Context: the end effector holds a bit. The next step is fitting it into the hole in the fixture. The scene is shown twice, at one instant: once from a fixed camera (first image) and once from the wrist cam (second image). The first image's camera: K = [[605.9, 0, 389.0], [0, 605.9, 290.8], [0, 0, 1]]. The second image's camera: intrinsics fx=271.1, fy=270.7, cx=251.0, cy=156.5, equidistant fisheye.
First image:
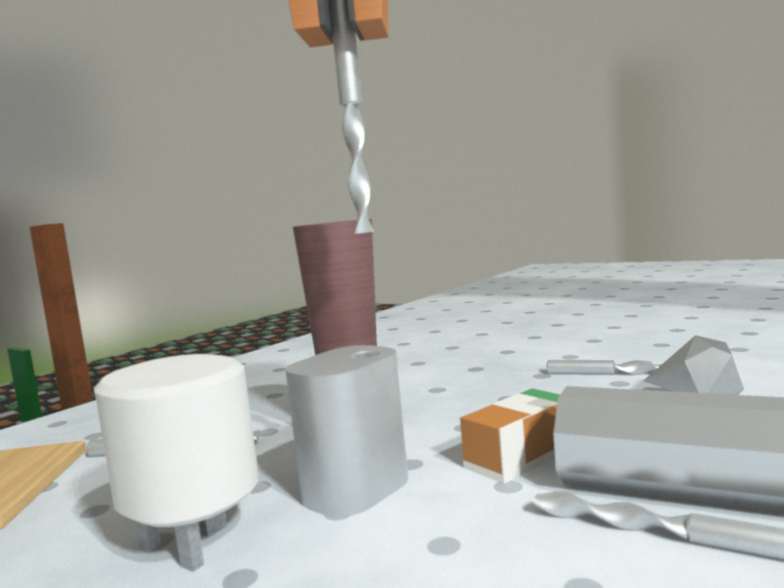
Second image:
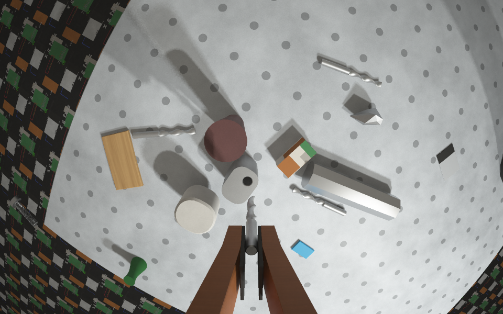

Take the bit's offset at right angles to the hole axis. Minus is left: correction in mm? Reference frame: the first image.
-4 mm
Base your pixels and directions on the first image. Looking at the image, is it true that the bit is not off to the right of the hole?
No
